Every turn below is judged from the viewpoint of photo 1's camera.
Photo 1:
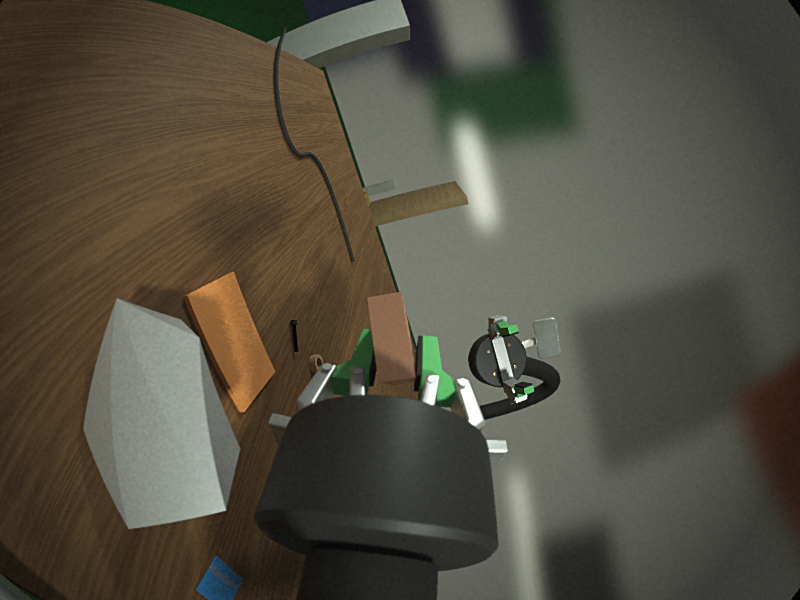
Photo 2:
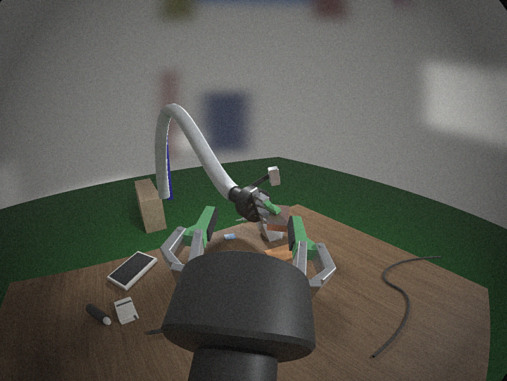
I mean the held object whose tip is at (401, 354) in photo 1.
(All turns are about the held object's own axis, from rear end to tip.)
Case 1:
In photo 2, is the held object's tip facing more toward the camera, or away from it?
toward
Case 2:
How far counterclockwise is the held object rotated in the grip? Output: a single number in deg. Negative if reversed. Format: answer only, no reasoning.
15.1
